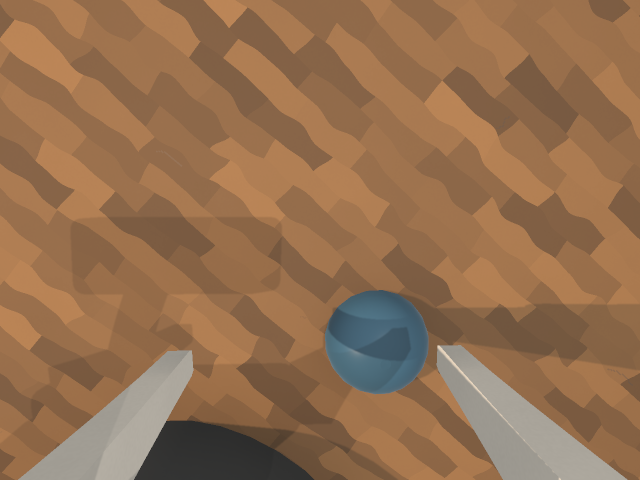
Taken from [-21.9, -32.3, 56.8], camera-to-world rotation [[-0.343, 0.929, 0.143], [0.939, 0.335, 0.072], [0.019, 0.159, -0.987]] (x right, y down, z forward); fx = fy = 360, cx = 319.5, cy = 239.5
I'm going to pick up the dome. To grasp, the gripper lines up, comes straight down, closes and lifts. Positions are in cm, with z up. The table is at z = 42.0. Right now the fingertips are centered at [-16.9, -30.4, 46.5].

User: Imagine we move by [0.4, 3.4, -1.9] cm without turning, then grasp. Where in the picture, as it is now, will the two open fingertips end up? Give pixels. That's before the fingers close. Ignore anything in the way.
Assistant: [295, 373] and [498, 369]

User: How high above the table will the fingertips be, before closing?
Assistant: 2.6 cm

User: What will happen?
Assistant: The fingers miss it, and close on air.

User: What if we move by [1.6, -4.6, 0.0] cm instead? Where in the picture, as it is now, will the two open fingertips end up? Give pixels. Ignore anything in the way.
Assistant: [30, 359] and [279, 354]

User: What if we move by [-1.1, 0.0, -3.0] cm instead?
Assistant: [227, 296] and [421, 293]

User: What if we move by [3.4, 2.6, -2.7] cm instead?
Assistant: [254, 422] and [441, 418]

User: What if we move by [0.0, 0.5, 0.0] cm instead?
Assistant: [209, 365] and [453, 361]

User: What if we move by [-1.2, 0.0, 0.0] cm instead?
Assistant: [204, 325] and [452, 321]
